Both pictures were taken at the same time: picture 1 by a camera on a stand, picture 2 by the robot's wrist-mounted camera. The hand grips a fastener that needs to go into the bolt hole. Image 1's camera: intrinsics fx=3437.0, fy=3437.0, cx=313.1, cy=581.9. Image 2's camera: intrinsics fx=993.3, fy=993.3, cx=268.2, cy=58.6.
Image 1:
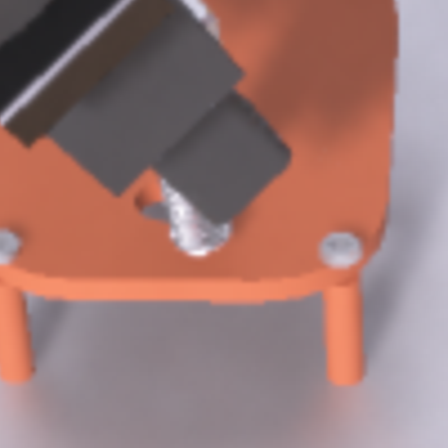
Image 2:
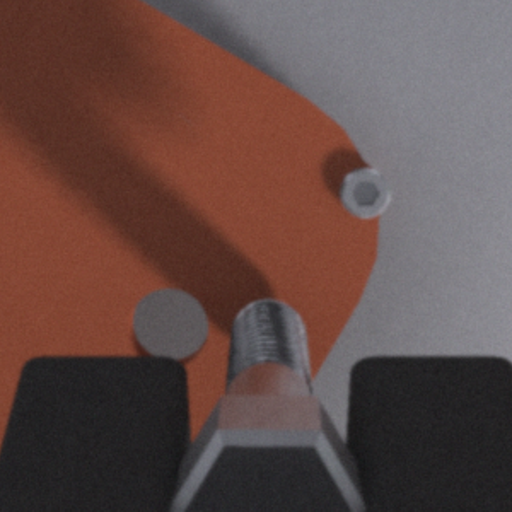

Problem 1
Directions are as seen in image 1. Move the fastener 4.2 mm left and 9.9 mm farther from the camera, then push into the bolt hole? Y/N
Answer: No. Swing the fastener's rear end 5° right and 3° farther from the camera, pivoting on its tip. Then make that move, and guide it straight in.
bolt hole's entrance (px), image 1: [167, 200]
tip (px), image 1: [202, 234]
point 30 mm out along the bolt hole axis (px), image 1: [150, 12]
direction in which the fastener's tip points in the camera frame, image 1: [0.13, 0.66, 0.74]
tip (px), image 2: [268, 333]
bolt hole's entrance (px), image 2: [168, 328]
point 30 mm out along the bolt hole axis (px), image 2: [127, 426]
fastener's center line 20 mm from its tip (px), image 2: [268, 418]
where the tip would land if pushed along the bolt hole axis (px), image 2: [268, 329]
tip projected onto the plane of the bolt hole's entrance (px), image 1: [203, 246]
